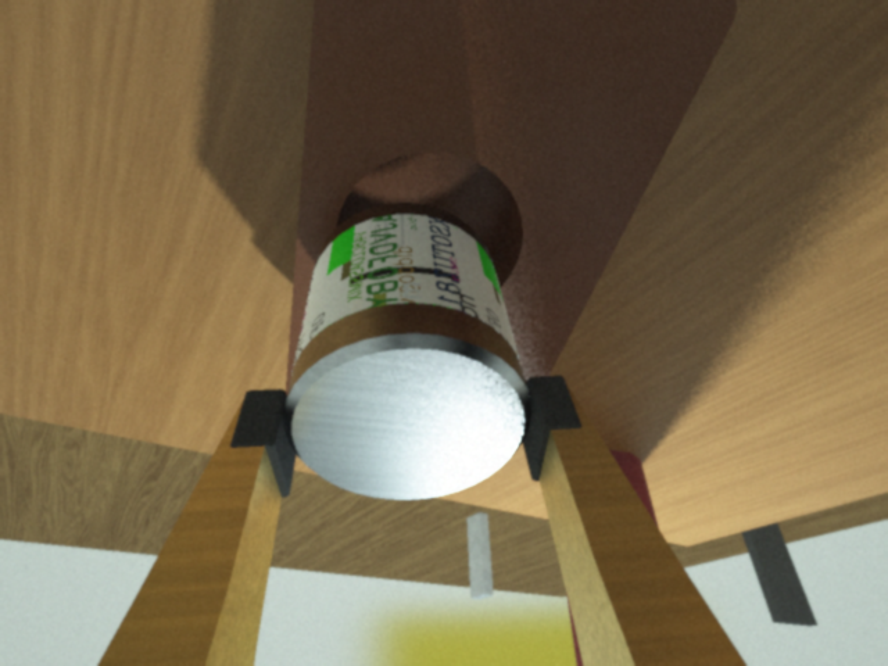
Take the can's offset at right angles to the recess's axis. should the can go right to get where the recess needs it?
yes
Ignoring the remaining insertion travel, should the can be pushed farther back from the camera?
No.
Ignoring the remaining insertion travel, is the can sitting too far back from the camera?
Yes.
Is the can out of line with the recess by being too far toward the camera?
No
